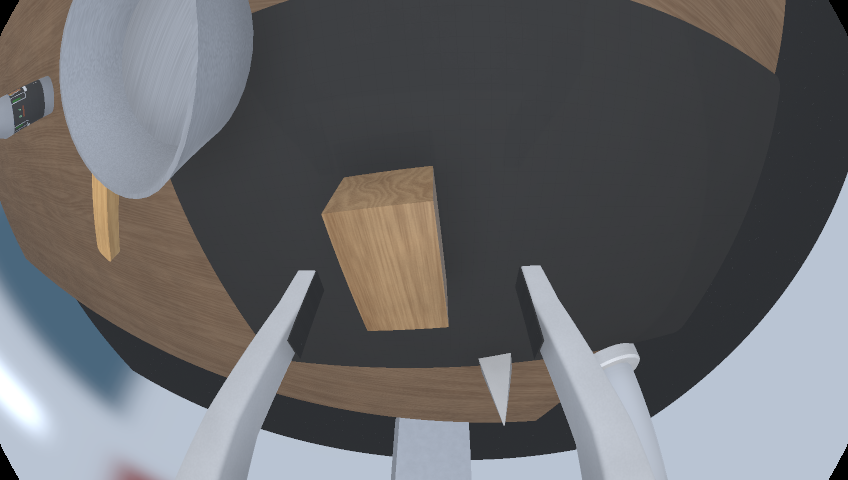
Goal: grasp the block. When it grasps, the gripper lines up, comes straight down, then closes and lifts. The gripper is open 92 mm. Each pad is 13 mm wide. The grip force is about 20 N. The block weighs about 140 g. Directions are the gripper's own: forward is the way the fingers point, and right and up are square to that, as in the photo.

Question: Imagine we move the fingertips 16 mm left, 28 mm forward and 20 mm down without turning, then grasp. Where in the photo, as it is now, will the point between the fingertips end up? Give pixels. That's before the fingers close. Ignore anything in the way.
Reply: [393, 271]

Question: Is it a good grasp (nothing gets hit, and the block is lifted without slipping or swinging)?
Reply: Yes
